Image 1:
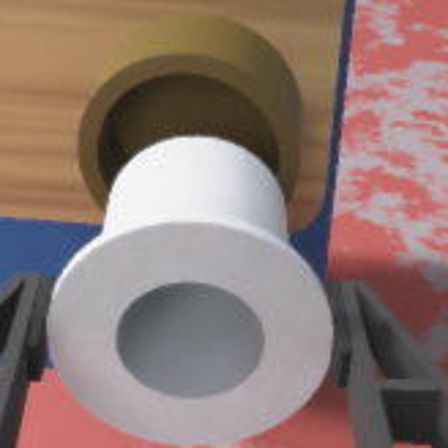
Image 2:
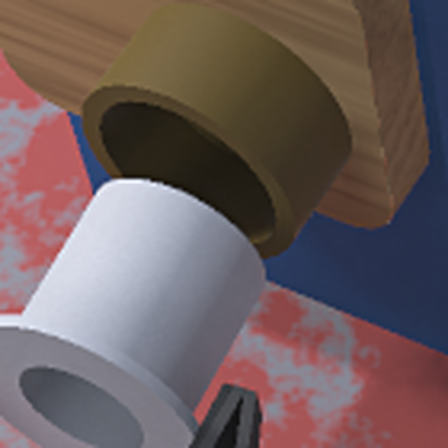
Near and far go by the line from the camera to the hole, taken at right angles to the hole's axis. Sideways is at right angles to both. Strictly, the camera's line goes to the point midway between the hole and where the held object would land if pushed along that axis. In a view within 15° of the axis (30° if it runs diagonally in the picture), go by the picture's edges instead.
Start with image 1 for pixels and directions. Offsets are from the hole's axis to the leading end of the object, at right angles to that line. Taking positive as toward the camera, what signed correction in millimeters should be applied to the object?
+5.0 mm
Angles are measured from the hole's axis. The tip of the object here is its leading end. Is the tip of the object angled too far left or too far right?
Too far left
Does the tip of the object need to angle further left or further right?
Further right
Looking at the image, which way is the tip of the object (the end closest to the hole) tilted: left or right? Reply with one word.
left
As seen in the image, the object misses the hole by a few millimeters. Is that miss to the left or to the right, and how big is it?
To the right, 3.5 mm
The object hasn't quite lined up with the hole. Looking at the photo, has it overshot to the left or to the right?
It has overshot to the right.
